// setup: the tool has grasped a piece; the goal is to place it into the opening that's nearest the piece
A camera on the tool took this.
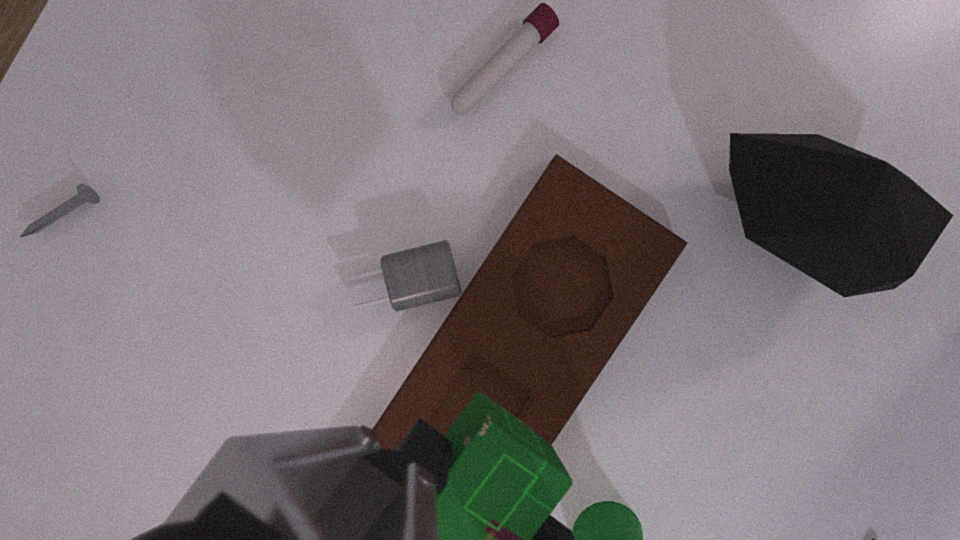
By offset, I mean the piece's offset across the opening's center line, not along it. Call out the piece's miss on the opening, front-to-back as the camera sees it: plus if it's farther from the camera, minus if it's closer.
-4 mm
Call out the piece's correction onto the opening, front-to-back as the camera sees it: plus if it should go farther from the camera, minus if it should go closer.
+4 mm
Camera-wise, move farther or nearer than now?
Farther
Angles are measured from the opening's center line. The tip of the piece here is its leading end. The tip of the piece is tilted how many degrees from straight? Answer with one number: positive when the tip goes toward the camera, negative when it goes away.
+3.2°
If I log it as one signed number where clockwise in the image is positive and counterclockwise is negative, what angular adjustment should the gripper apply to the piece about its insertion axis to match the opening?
-3.5°
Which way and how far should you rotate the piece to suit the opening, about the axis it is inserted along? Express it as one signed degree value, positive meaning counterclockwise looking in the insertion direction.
+3.5°
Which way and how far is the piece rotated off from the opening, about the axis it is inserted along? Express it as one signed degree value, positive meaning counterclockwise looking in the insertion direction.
-3.5°
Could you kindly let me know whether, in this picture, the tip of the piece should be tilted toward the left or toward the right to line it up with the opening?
The tip should be tilted toward the right.
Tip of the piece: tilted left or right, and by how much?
Left by 6.1°
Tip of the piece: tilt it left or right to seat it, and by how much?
Right by 6.1°
